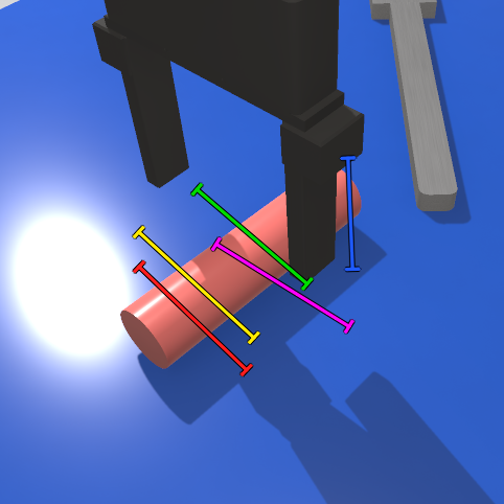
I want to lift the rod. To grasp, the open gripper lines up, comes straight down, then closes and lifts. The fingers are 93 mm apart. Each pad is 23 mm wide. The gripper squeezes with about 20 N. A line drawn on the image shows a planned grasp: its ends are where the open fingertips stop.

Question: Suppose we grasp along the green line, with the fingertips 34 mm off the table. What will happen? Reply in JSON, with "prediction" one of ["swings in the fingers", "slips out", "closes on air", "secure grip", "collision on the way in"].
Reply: {"prediction": "slips out"}
